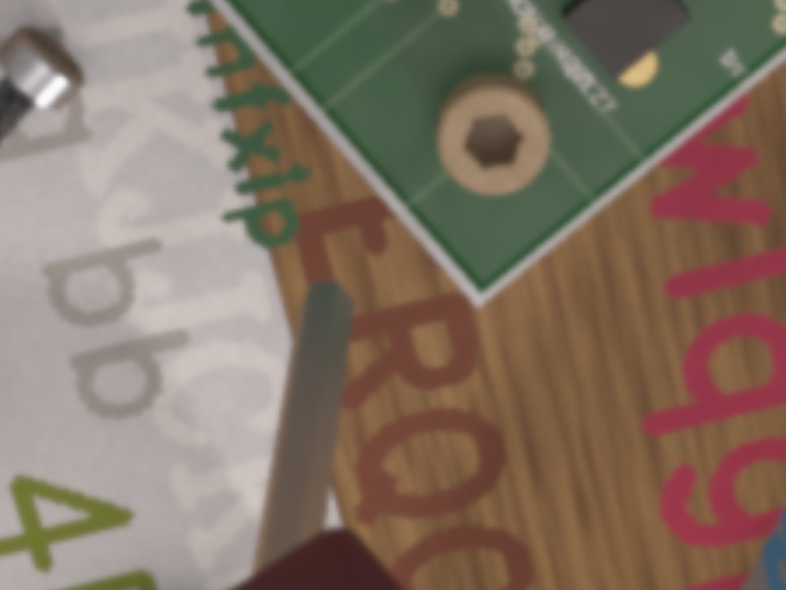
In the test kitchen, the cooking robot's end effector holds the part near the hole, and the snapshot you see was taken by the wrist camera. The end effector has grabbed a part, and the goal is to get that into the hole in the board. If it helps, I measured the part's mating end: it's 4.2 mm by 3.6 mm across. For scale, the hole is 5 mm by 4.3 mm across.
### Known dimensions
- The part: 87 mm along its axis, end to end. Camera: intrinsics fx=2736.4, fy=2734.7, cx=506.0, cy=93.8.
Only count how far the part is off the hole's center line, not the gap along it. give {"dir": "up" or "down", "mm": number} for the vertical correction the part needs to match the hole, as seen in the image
{"dir": "up", "mm": 5.9}

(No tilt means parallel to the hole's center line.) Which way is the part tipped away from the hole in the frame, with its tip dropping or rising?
rising

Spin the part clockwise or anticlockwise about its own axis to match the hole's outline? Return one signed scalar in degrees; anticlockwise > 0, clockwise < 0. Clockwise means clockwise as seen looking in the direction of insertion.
4.7

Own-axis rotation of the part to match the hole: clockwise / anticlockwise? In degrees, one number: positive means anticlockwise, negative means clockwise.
4.7

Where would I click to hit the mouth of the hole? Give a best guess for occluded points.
(493, 141)

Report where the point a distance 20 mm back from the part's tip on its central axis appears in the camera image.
(308, 425)

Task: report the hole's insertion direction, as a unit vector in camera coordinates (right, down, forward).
[0.00, -0.20, 0.98]

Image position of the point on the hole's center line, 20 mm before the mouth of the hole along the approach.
(493, 198)

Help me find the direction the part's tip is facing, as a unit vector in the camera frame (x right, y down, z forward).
[0.00, -0.34, 0.94]

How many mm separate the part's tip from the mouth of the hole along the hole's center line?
Can't tell exactly when looking along the axis: probably 20 to 44 mm. A side view would help.

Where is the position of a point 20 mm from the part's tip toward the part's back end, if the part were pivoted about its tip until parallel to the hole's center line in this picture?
(308, 385)

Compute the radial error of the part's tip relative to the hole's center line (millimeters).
13.6
